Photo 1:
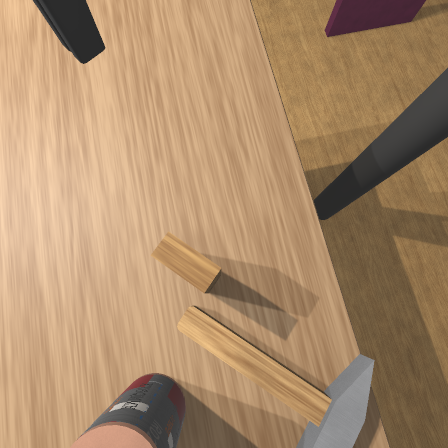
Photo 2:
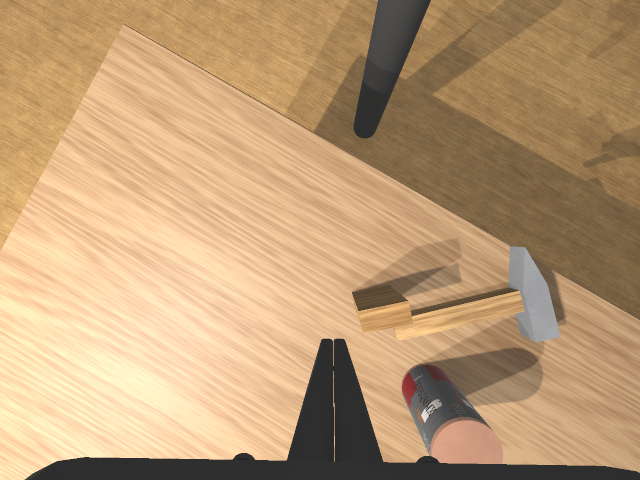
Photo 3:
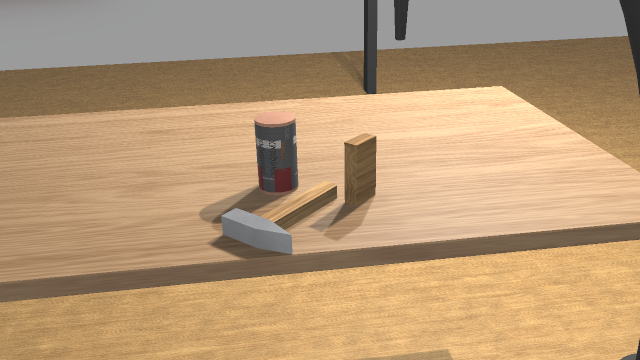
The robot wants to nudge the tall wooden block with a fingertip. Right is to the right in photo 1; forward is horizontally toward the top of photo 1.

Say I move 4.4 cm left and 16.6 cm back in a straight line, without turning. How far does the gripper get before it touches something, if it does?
All the way
